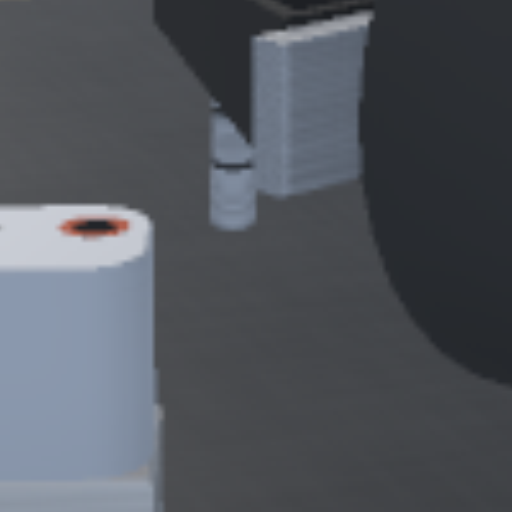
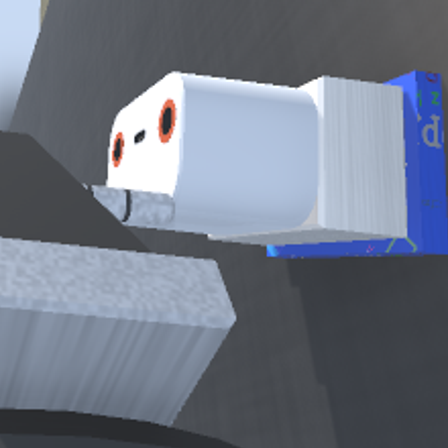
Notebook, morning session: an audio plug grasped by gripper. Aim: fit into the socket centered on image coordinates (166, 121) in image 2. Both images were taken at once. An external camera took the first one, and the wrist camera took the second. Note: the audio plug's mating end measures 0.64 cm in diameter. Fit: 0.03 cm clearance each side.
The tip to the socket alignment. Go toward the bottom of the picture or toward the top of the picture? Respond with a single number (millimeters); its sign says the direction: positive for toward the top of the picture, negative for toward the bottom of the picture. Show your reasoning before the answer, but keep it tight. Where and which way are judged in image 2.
Tip at (170, 210), socket at (166, 121)
Gap along the axis ≈ 6.7 mm
Pushed straight in, it lands at (203, 213)
Its miss has a component of 87.2 px toward the bottom of the picture
Scale that way ≈ 4.62 px/mm
Offset = 87.2 / 4.62 = 18.9 mm
Answer: 18.9
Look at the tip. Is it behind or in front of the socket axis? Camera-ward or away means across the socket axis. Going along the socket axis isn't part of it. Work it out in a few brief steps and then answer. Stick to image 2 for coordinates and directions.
Image 2: tip at (170, 210), socket at (166, 121)
Image 1: tip at (232, 226), socket at (95, 226)
Let g be the gap along the axis, d the offset away from image 2's camera, and s the offset downward in image 2
s ≈ 18.9 mm
In image 2 it looks -3.1 mm out along the axis: 0.94 g + 0.35 d - 0.02 s = -3.1
In image 1 it looks 19.8 mm across the axis (right is positive): -0.96 d - 0.26 s = 19.8
Solving: g = 6.7 mm, d = -25.7 mm
Answer: In front
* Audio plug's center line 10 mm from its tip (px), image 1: (233, 157)
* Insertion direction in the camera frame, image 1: [0.03, 0.87, 0.49]
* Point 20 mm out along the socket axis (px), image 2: (84, 110)
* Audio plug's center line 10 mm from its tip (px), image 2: (121, 205)
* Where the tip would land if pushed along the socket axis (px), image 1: (232, 272)
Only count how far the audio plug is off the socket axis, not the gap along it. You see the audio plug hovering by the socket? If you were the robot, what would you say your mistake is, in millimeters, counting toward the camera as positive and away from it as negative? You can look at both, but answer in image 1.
+24.5 mm
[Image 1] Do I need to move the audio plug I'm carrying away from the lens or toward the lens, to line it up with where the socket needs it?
I need to move it away from the lens.
